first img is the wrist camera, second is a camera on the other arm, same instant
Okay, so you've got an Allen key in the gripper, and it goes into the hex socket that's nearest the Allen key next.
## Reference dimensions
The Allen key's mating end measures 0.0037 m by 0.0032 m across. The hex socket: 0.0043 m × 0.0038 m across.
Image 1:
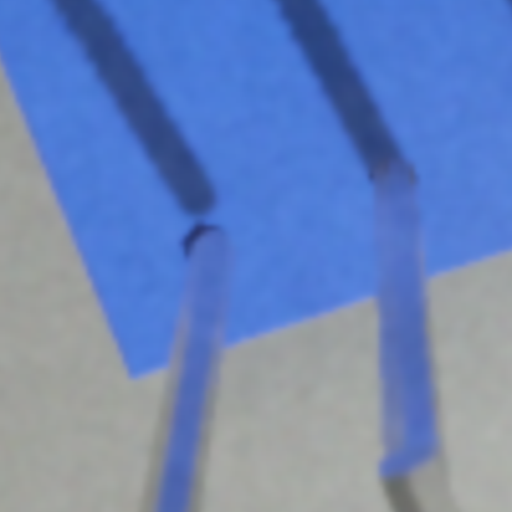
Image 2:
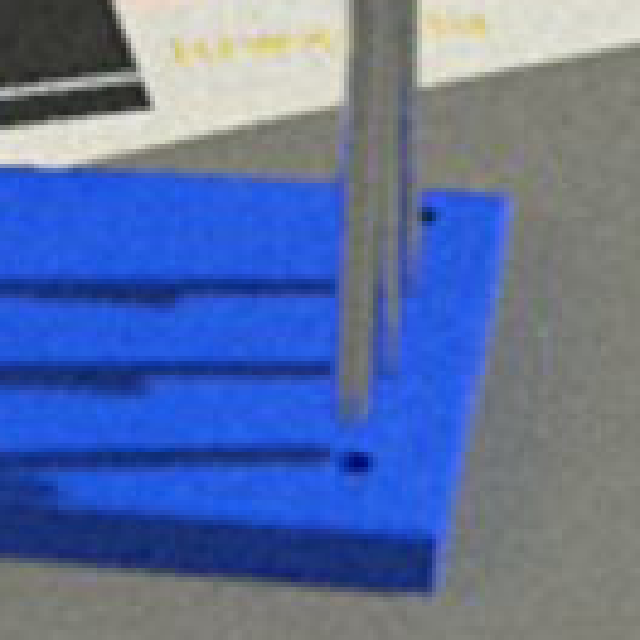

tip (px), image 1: (214, 248)
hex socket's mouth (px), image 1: (205, 245)
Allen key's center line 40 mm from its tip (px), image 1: (177, 468)
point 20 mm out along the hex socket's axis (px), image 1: (187, 327)
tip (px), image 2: (348, 417)
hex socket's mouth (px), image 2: (354, 462)
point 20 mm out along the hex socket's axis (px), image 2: (353, 287)
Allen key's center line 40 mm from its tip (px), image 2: (364, 49)
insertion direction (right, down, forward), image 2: [0.02, 0.77, 0.64]
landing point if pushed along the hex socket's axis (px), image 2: (349, 453)
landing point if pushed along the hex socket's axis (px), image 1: (217, 232)

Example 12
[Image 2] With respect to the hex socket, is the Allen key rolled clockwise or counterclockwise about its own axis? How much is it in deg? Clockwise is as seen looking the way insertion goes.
Unclear from this view: somewhere between 18° clockwise and 11° counterclockwise. I'd look again from closer, or from another side.

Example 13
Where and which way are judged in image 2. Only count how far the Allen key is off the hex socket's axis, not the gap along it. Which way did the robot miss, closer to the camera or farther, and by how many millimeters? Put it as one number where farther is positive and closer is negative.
+1.5 mm

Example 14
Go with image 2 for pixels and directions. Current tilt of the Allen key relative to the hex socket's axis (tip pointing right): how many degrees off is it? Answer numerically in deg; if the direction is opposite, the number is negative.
-2

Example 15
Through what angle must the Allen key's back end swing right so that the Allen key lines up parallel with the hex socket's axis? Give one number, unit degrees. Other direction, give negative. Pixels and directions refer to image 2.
-2
